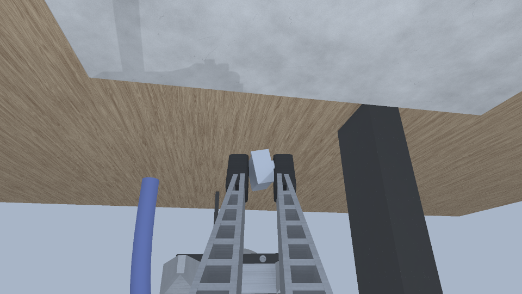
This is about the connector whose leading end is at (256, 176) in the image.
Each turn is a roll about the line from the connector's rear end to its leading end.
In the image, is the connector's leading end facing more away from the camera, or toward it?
away

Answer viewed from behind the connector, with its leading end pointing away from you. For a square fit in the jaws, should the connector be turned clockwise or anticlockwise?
clockwise

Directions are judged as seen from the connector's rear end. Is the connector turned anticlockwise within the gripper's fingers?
yes
